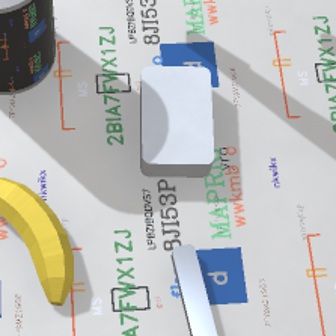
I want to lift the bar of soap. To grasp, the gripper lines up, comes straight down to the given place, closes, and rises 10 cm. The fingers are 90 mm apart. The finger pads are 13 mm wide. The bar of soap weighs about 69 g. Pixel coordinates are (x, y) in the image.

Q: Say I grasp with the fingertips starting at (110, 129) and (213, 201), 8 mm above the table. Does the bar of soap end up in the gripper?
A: No
